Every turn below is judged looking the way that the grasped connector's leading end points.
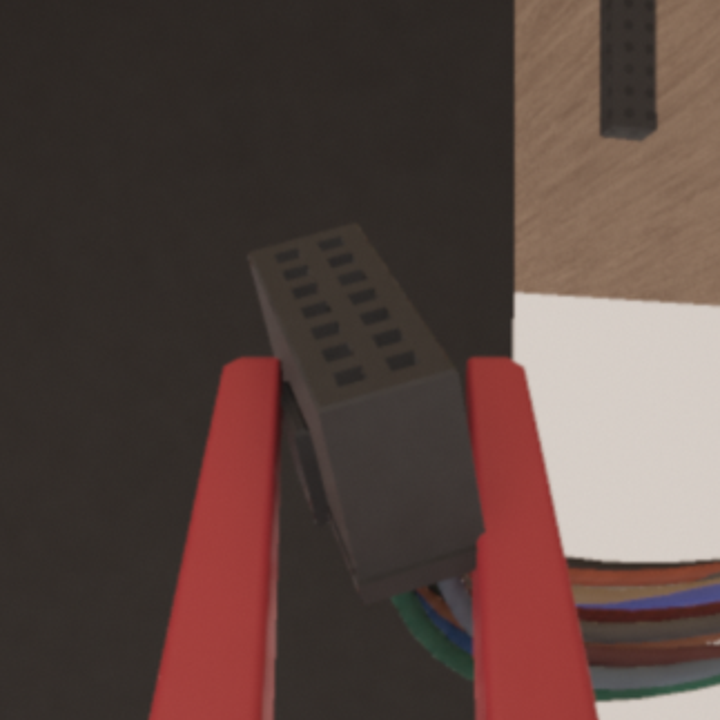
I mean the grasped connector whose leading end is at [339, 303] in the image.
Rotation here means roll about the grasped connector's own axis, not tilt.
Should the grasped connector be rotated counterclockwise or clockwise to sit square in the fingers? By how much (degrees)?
14.4 degrees counterclockwise
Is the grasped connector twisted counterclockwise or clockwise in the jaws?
Clockwise
